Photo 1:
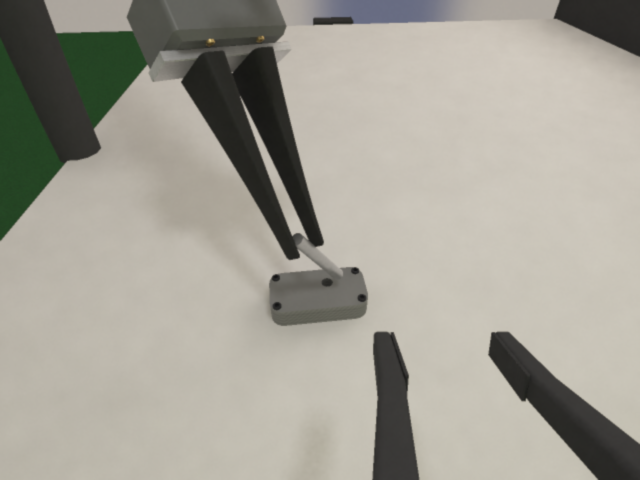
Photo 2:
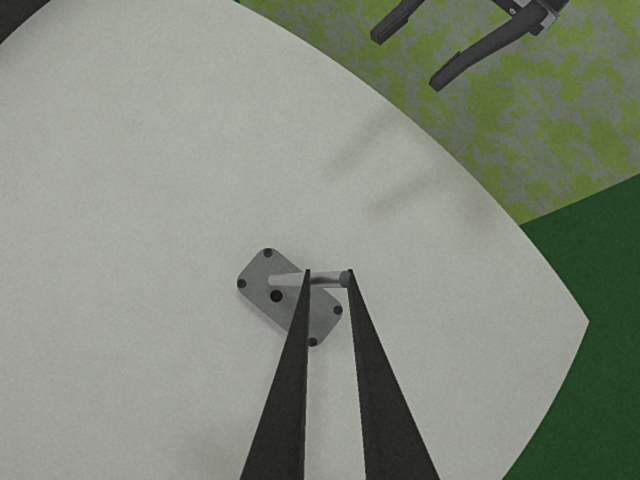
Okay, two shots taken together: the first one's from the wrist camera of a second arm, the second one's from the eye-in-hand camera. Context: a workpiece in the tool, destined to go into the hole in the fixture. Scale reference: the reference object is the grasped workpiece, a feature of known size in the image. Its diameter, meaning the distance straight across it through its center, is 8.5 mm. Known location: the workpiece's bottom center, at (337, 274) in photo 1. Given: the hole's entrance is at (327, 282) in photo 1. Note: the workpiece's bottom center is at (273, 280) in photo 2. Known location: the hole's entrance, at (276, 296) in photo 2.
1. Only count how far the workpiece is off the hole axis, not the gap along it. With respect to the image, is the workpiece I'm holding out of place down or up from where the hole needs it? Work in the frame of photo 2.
up
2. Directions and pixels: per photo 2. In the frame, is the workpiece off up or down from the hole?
up
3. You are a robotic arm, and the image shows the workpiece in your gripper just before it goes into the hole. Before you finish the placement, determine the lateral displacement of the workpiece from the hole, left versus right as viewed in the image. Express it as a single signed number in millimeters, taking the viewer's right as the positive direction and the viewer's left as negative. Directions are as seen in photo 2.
-1.7 mm
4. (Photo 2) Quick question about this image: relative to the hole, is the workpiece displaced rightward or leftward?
It's displaced leftward.
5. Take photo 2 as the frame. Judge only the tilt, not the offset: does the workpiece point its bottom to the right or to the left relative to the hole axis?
left
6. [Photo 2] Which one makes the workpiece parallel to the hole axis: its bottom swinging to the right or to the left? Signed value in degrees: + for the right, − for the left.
32
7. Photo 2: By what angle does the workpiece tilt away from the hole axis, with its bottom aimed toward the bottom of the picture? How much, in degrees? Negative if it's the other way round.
-3
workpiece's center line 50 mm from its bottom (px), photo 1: (307, 248)
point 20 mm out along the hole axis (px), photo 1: (327, 264)
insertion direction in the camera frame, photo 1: [0.01, 0.75, 0.66]
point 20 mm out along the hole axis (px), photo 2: (276, 294)
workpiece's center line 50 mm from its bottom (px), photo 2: (324, 279)
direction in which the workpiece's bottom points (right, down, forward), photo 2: [-0.65, 0.11, 0.76]
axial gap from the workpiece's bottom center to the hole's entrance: 14.9 mm
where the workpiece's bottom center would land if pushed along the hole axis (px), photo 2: (274, 282)
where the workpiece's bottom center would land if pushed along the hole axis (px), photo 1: (337, 287)
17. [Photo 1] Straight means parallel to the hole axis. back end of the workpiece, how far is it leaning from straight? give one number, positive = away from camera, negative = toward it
-23°
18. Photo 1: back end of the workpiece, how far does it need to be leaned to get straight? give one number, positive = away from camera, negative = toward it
+23°
